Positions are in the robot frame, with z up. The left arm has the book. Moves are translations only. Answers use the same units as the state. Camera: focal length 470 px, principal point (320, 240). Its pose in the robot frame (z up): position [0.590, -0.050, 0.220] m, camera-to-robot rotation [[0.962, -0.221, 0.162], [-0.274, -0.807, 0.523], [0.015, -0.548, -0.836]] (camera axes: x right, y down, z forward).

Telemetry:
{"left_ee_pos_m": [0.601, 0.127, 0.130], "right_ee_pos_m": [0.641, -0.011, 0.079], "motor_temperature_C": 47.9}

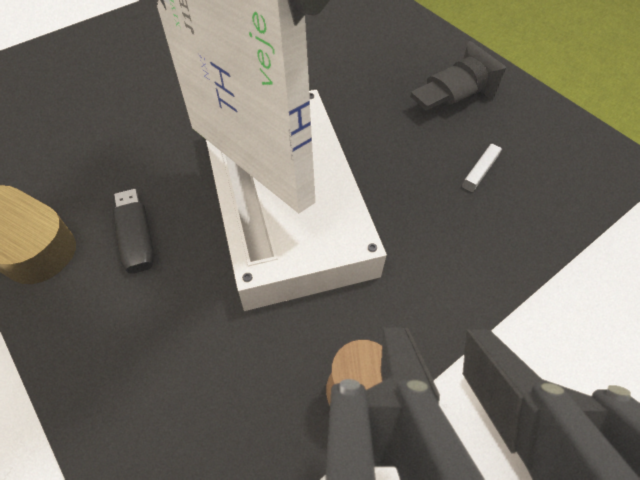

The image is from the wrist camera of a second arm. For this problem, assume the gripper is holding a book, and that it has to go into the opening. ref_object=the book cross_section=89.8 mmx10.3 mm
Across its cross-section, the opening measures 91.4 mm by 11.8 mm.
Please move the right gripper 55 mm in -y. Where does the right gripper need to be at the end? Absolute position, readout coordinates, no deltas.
[0.641, -0.066, 0.079]

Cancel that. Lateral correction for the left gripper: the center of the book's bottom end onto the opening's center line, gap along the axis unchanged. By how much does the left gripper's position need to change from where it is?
[-0.005, 0.000, 0.000]
